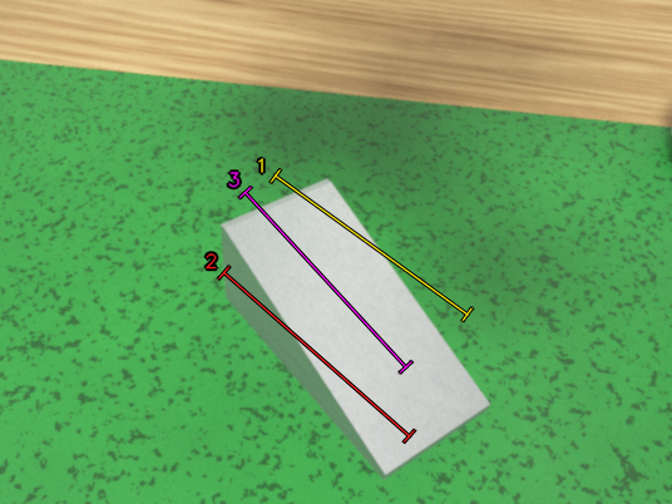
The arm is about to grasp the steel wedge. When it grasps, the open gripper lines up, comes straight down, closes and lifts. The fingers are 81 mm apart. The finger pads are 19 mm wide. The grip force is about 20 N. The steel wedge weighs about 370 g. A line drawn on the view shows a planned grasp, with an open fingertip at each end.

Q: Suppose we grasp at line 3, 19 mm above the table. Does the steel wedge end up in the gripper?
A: No
